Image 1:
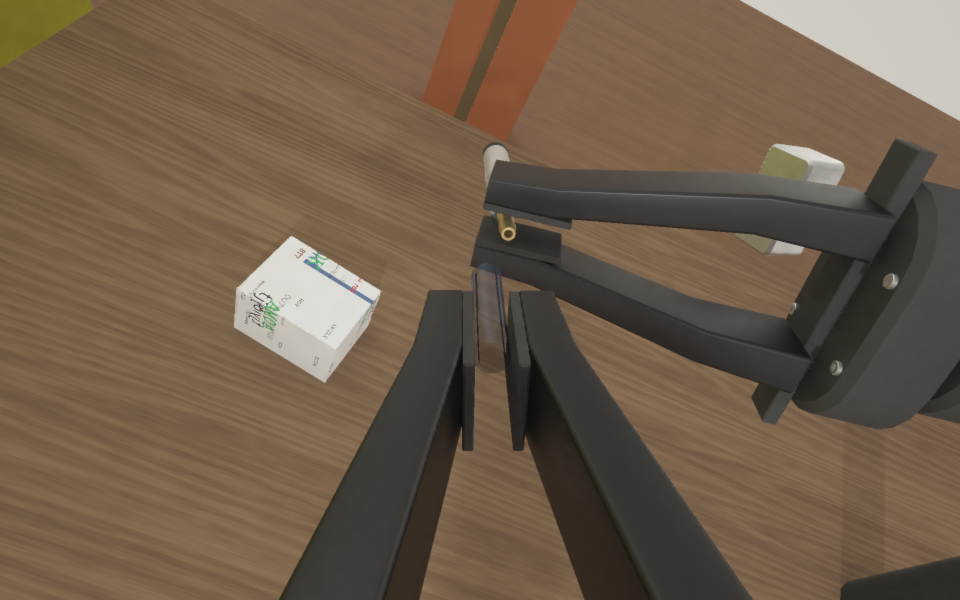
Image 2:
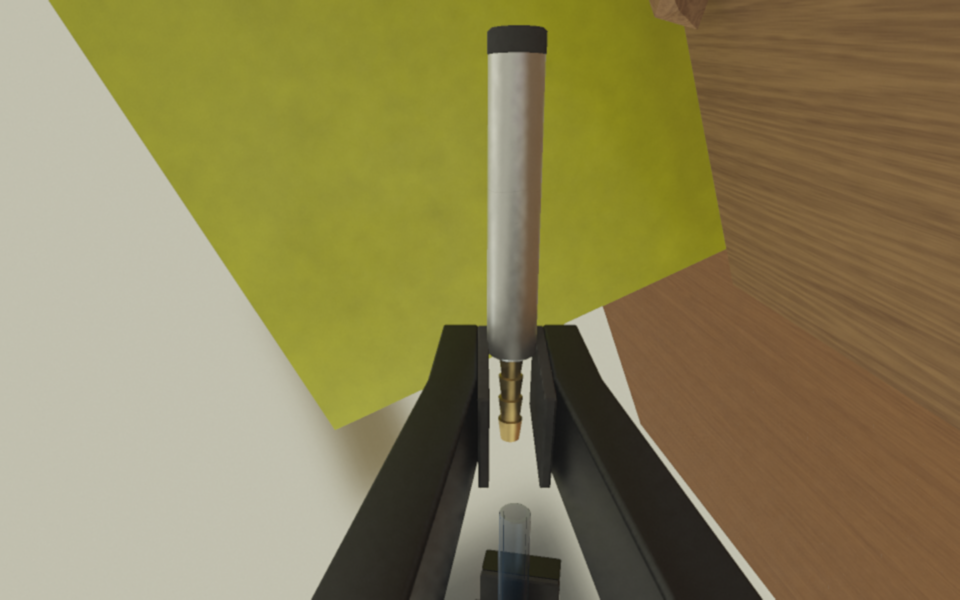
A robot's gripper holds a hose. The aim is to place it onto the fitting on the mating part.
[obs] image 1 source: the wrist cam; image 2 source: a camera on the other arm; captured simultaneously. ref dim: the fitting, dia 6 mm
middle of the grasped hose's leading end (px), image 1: [486, 276]
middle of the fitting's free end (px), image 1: [508, 234]
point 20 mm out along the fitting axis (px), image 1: [512, 260]
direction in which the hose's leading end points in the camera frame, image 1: [-0.02, -0.50, 0.86]
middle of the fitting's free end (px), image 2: [509, 437]
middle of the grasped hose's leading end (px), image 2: [515, 512]
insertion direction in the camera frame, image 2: [0.00, -0.95, -0.32]
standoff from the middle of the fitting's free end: 28.8 mm
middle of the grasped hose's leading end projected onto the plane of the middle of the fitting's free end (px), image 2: [517, 420]
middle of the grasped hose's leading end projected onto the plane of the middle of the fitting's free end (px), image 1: [483, 235]
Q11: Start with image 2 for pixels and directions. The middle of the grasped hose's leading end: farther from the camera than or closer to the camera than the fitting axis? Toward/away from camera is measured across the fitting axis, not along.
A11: farther
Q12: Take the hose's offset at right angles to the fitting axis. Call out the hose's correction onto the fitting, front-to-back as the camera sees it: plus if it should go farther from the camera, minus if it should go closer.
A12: -8.3 mm
